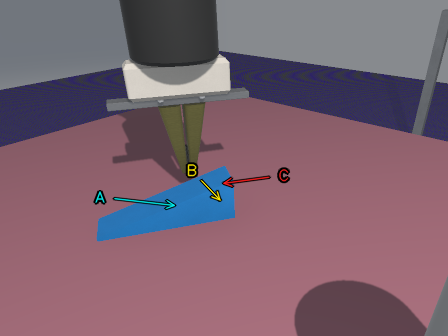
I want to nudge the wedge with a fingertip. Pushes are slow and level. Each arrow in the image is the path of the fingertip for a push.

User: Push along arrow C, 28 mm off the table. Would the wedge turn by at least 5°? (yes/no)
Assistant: no
